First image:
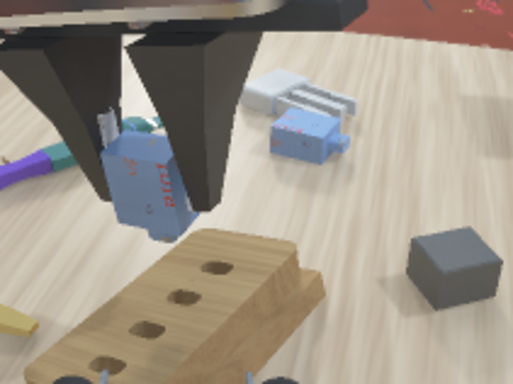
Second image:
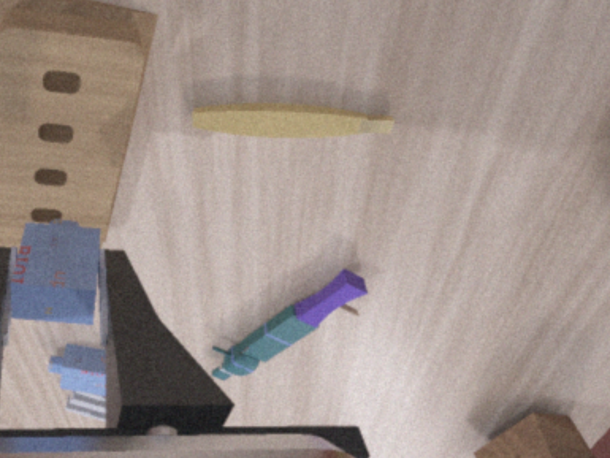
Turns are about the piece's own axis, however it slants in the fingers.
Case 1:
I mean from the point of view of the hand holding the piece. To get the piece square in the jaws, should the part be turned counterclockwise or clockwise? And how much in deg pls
0 degrees
